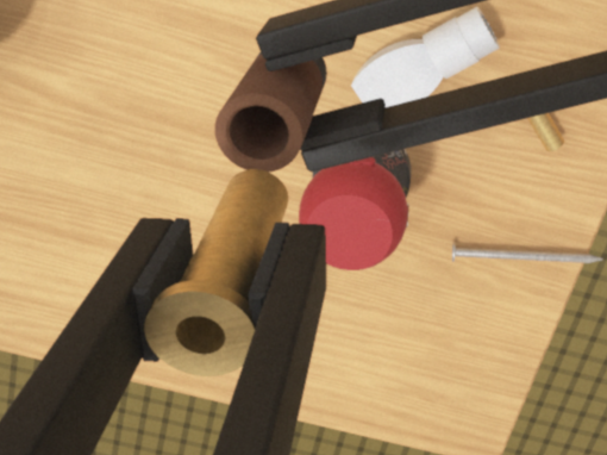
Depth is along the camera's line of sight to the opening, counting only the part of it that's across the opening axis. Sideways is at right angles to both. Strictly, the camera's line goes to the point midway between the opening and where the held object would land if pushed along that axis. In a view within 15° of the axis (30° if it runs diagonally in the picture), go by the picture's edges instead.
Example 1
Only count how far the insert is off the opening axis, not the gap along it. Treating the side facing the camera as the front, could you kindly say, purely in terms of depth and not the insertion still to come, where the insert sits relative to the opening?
Behind it
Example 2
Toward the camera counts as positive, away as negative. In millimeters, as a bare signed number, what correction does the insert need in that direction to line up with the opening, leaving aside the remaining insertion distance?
4.7
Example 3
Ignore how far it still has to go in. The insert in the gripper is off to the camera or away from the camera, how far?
Away from the camera, 4.7 mm.
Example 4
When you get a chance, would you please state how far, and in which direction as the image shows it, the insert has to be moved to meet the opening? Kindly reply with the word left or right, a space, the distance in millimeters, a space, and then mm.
left 4.3 mm
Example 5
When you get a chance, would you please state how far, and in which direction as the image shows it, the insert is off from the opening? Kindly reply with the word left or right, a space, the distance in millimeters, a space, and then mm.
right 4.3 mm
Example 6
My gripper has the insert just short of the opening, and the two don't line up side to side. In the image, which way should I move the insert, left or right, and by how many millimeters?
Left, 4.3 mm
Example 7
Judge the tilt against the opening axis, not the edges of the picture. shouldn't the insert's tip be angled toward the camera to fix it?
no
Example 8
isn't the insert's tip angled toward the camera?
yes
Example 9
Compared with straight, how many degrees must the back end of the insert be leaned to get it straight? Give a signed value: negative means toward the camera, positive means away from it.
-2°
